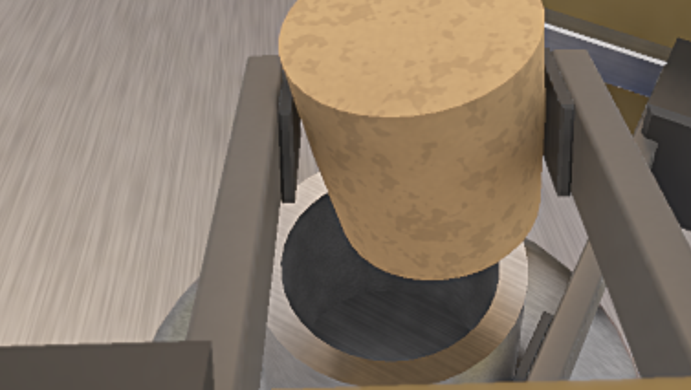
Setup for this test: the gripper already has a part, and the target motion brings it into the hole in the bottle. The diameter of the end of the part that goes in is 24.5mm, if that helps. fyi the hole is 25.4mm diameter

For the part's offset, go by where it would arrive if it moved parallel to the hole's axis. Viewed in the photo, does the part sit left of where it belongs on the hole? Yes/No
No

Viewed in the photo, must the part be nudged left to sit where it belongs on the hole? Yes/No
Yes

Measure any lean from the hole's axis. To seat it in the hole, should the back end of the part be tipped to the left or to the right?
right

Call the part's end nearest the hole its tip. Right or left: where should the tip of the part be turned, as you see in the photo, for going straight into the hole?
left

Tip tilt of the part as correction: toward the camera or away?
As correction, the tip should be tilted 4° away from the camera.

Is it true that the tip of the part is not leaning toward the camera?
No
